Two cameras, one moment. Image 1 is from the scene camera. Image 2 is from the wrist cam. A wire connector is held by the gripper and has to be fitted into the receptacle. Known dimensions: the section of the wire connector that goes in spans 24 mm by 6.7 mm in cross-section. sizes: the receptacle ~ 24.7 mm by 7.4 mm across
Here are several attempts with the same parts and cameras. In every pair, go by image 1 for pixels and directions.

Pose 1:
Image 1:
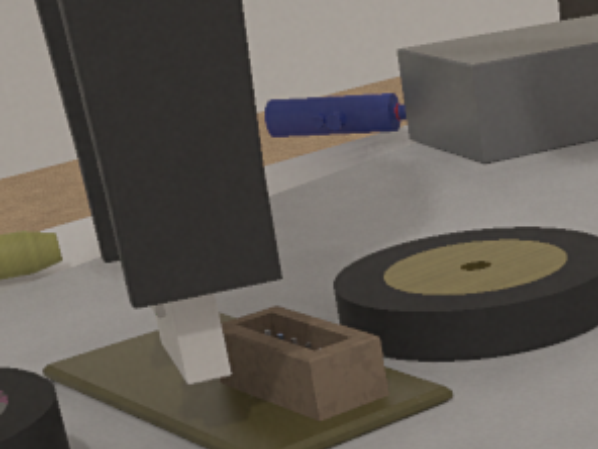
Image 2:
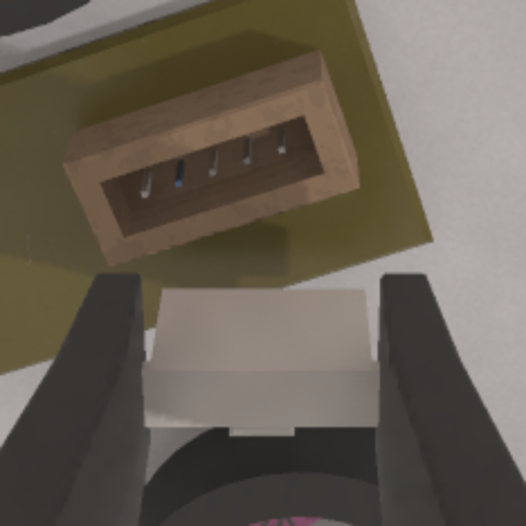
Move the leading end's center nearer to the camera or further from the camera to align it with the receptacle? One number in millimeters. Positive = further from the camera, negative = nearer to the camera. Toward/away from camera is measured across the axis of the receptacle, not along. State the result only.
8.4
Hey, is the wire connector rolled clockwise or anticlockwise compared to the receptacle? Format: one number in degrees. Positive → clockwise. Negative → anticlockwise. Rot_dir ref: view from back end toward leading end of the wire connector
19
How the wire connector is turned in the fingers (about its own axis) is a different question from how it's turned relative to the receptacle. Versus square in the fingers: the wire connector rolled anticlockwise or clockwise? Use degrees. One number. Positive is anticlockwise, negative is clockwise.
0
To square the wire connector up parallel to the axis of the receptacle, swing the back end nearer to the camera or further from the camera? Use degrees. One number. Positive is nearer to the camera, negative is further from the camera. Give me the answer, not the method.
0
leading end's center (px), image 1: (195, 359)
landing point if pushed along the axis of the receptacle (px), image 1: (196, 362)
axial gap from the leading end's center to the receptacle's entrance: 0.5 mm

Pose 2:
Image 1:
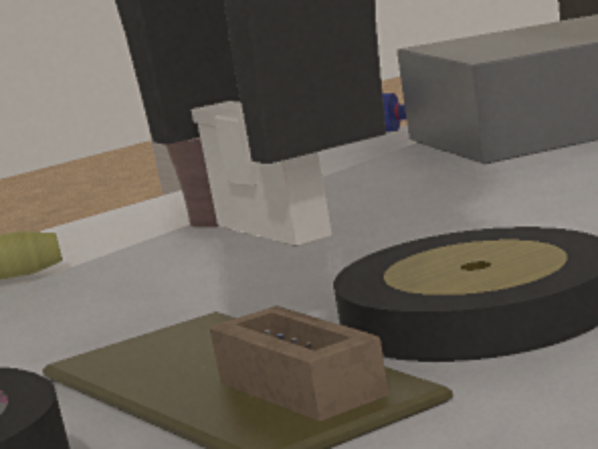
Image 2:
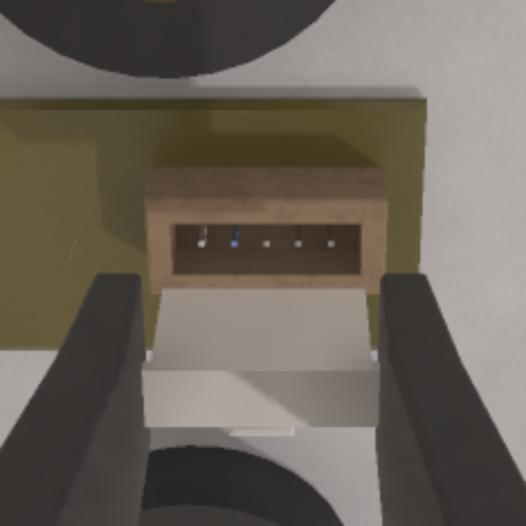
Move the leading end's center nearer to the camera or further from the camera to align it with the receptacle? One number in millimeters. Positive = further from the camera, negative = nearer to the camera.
0.0
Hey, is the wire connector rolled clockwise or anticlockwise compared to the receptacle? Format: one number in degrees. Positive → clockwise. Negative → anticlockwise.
0
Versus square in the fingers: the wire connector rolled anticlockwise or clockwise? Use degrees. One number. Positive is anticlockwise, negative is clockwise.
0
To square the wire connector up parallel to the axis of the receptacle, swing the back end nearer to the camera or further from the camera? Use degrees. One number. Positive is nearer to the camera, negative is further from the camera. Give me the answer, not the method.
0
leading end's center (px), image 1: (273, 231)
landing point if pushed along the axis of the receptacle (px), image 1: (292, 330)
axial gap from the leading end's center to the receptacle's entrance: 17.1 mm
